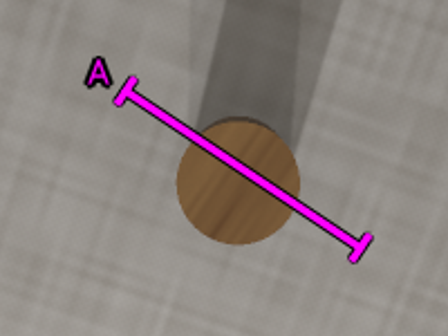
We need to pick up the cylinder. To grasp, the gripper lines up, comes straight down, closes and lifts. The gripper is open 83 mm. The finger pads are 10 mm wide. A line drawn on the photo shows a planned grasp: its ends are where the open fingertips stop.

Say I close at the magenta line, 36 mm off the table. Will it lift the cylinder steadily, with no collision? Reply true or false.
true
